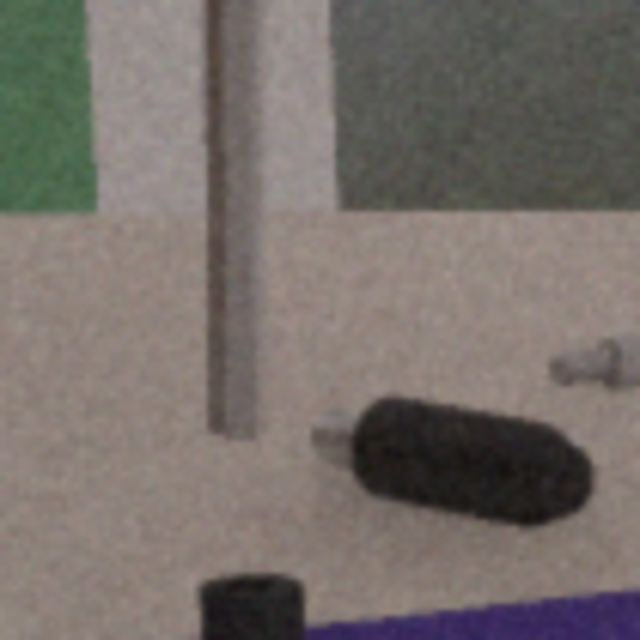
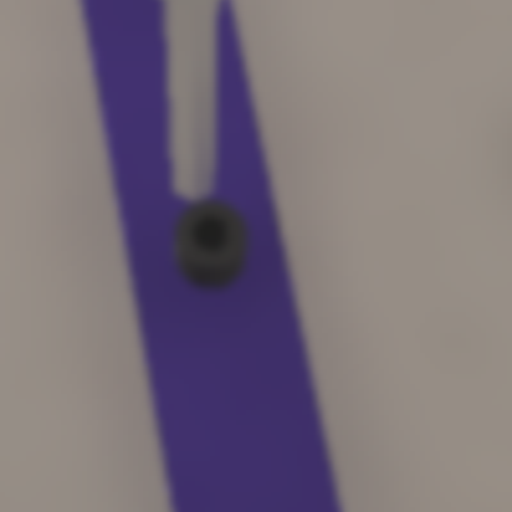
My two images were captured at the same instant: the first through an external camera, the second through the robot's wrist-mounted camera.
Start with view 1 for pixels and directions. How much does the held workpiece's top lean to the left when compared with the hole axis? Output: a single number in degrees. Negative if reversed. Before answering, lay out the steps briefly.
Leading end at (236, 434)
30 mm back along its center line: (235, 176)
If it were straight, that would be at (223, 177)
The difference has a component of 12.0 px to the right
At about 8.98 px/mm, that's 12.0 / 8.98 = 1.3 mm
Its top leans asin(1.3 / 30) = 2° that way, so its leading end points to the left
Answer: -2
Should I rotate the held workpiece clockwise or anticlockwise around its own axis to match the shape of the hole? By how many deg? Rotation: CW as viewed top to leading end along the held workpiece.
Unclear from this view: somewhere between 13° clockwise and 16° anticlockwise. I'd look again from closer, or from another side.
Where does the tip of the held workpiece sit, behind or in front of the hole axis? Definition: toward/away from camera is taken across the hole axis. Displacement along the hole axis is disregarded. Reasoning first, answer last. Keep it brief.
View 1: leading end at (236, 434), hole at (251, 585)
View 2: leading end at (193, 182), hole at (211, 233)
Let g be the gap along the axis, d the offset away from view 1's camera, and s the offset to the right in view 1
s ≈ -0.7 mm
In view 1 it looks 17.6 mm out along the axis: 0.97 g + 0.22 d = 17.6
In view 2 it looks -2.7 mm across the axis (right is positive): -1.0 d + 0.1 s = -2.7
Solving: g = 17.5 mm, d = 2.6 mm
Answer: behind
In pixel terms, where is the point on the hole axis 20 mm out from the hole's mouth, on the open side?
(242, 417)
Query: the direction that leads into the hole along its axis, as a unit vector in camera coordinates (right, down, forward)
[0.00, 0.96, 0.27]
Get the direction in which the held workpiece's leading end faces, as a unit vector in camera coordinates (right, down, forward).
[-0.04, 0.97, 0.25]
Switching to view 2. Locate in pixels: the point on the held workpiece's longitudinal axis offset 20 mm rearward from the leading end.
(192, 102)
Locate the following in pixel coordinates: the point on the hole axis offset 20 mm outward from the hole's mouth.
(212, 171)
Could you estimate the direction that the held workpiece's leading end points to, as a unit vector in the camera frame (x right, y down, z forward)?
[-0.06, 0.31, 0.95]
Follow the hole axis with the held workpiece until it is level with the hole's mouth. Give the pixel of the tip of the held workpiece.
(194, 235)
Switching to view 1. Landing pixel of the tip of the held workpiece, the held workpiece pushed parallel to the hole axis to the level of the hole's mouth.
(244, 580)
